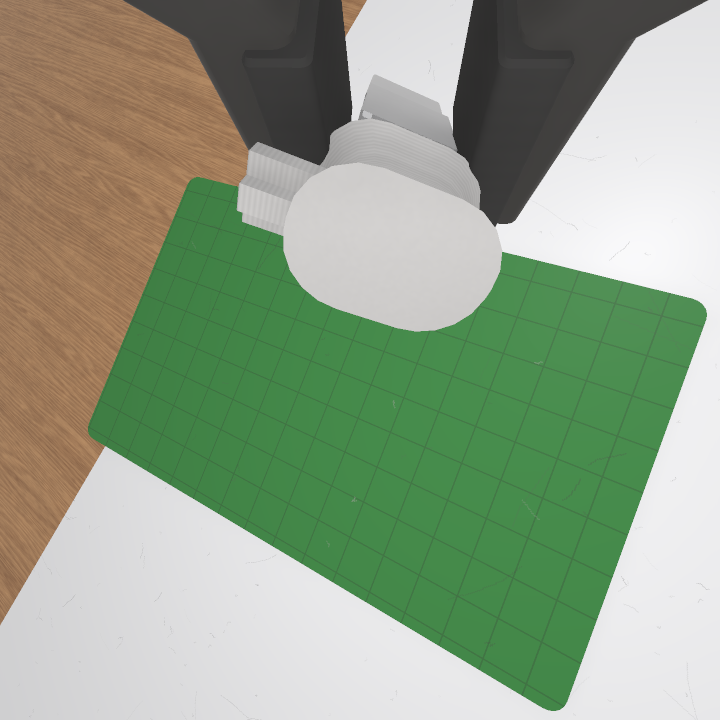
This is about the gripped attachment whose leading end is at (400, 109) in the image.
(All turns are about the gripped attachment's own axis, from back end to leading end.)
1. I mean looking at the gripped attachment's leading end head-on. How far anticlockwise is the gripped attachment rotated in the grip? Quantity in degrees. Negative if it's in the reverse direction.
19
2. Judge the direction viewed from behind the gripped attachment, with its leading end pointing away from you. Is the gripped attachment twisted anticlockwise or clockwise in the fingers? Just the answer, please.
clockwise
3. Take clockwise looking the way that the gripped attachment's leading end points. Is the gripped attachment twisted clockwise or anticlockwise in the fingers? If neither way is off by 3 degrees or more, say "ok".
clockwise
